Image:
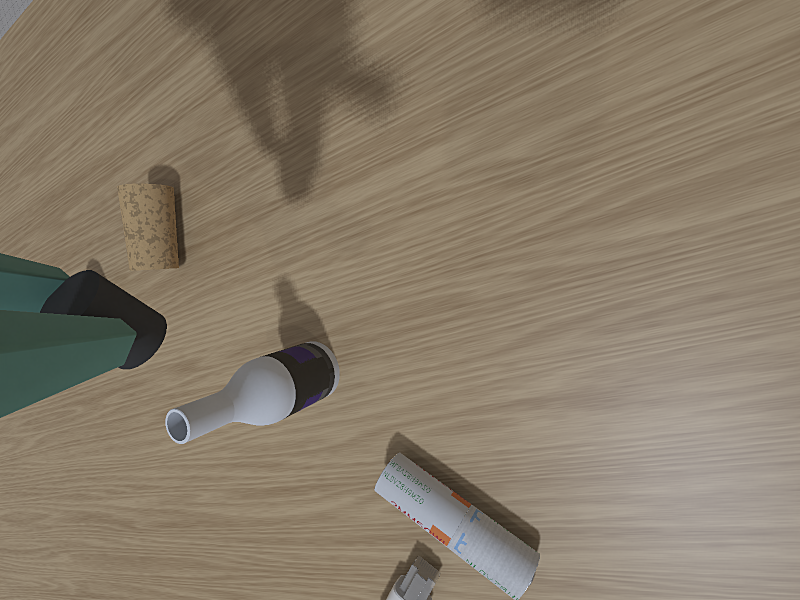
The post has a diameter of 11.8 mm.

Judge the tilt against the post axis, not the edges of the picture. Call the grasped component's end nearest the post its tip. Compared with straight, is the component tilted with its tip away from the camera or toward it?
It's tilted with its tip away from the camera.

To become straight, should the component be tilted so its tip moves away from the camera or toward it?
It should be tilted so its tip moves toward the camera.

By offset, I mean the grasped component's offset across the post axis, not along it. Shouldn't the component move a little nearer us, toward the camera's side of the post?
No

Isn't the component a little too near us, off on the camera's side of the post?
Yes

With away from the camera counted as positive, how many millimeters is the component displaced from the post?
-23.3 mm

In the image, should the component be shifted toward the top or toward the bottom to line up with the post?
Toward the bottom

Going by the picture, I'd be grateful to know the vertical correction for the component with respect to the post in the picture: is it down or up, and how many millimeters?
Down, 27.1 mm

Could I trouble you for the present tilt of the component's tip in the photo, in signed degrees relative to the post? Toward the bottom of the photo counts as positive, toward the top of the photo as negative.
+35°
